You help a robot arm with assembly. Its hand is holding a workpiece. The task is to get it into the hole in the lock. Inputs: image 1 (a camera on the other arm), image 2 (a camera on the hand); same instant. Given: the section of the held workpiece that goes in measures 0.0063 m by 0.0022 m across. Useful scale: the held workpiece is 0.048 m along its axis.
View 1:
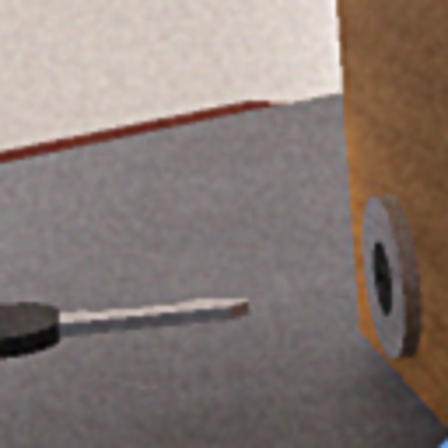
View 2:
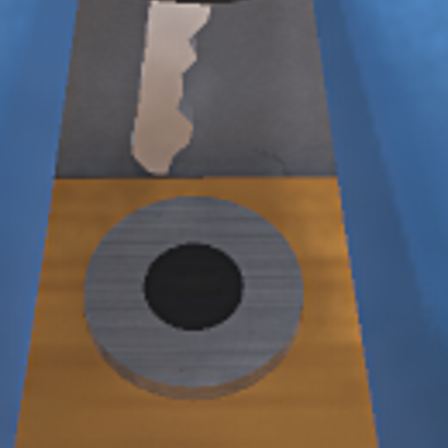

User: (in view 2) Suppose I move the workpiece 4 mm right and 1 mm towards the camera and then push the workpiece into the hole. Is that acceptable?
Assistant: Not yet. Tilt the workpiece's rear end 6.2 deg left, pivoting on its tip. Then make that move, and guide it straight in.
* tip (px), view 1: (248, 306)
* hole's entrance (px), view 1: (382, 278)
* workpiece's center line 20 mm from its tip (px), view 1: (114, 319)
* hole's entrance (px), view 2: (193, 286)
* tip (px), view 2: (158, 165)
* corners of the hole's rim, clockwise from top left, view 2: (167, 277), (220, 277), (220, 294), (166, 294)
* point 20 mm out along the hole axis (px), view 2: (193, 184)
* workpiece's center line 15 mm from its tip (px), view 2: (171, 76)
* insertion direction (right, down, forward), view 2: [-0.01, 0.77, 0.63]
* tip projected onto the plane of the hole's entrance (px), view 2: (161, 280)
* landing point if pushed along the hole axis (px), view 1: (389, 289)
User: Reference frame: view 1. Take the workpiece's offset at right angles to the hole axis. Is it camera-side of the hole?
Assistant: Yes.
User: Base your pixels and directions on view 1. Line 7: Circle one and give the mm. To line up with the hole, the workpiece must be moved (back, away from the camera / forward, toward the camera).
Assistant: Back, away from the camera, 4 mm
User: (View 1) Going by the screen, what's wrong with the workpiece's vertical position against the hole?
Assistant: It's low
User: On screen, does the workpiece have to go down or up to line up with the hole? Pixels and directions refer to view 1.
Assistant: Up
